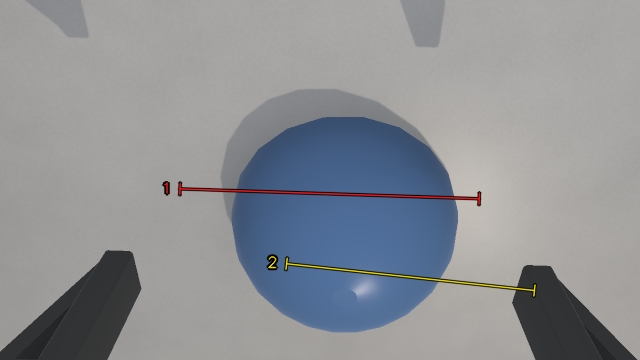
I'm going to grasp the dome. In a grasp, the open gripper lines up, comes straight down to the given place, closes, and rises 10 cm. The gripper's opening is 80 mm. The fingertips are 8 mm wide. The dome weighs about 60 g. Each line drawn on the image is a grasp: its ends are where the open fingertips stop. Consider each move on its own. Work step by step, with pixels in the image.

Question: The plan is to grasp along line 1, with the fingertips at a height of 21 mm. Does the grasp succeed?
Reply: Open fingertips: (180, 188) and (479, 198)
Way in: clear.
The fingers overlap it by 9 mm from their tips.
They meet a corner or a slope.
That's too steep for friction to hold.
Answer: No.

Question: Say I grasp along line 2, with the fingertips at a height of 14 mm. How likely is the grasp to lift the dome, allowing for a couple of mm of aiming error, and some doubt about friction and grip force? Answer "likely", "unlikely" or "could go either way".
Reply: Open fingertips: (286, 263) and (534, 290)
Way in: a finger hits the dome at (280, 293).
Answer: unlikely
